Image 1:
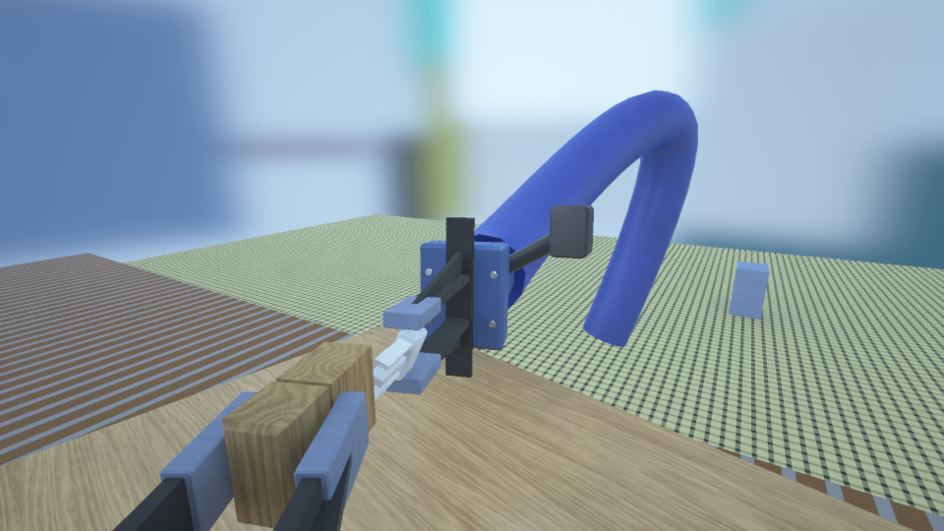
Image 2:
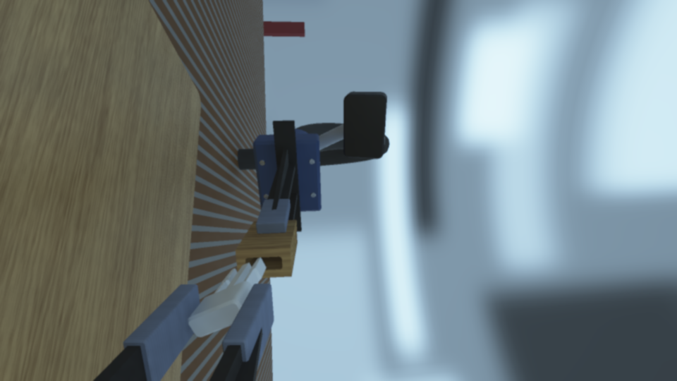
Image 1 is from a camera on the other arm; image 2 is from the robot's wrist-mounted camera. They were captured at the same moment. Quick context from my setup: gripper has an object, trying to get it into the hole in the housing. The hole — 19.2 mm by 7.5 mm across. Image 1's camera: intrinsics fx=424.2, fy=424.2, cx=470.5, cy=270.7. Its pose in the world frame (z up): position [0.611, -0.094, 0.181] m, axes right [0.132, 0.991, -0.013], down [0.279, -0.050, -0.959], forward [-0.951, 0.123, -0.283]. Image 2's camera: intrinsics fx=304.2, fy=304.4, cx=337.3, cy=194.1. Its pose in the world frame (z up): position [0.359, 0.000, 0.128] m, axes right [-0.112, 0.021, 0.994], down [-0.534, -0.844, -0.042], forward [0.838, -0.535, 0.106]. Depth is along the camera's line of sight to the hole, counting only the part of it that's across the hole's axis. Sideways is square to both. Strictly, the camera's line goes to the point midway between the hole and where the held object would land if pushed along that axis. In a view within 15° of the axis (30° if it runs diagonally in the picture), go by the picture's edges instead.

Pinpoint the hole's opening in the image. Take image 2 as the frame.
[264, 263]
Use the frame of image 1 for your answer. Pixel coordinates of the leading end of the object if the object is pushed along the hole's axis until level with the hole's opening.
[360, 396]
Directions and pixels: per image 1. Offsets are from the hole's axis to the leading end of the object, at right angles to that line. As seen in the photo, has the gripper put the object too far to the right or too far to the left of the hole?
It has put it too far to the right.
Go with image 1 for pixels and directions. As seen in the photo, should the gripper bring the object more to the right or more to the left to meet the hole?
It should bring it more to the left.
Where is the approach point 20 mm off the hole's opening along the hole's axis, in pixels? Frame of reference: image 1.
[374, 357]
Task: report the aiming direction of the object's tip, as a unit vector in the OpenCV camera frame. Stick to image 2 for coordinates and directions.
[0.02, -0.23, 0.97]
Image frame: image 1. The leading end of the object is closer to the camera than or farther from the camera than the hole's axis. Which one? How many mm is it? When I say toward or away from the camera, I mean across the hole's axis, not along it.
Farther, 2 mm
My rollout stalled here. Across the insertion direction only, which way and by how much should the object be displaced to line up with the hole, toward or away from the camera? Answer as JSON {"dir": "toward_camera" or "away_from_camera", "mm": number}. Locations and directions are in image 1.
{"dir": "toward_camera", "mm": 2}
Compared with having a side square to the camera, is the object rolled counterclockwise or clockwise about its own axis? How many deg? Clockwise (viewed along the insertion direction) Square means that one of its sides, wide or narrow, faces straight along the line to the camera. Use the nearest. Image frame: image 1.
Clockwise, 21°
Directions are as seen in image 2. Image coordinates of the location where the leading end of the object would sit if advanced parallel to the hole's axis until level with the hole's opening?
[253, 258]
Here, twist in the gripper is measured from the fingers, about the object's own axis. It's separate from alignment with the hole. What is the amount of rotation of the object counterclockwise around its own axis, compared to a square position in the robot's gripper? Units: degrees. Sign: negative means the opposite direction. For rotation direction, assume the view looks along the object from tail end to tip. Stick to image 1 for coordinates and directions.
23
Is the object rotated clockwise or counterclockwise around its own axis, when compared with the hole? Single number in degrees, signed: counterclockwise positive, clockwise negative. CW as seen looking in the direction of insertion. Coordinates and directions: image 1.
23
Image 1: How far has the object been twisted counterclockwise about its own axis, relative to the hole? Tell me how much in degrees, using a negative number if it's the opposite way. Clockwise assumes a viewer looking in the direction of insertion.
23
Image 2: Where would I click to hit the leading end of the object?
[249, 268]
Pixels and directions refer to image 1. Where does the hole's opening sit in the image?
[350, 382]
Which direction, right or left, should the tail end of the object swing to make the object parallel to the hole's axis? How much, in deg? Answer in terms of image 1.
Left, 3°
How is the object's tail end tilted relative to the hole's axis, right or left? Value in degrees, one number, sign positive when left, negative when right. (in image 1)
-3
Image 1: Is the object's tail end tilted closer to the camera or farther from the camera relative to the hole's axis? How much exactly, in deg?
Farther, 3°
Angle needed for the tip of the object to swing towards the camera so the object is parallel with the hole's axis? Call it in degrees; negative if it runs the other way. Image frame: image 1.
-3
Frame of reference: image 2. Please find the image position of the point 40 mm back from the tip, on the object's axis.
[216, 319]
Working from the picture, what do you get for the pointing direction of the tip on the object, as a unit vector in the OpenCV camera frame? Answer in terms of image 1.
[-0.20, 0.15, -0.97]
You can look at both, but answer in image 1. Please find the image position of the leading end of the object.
[374, 381]
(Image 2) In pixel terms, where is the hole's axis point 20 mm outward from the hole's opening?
[256, 283]
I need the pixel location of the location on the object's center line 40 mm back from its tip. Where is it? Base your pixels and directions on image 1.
[411, 345]
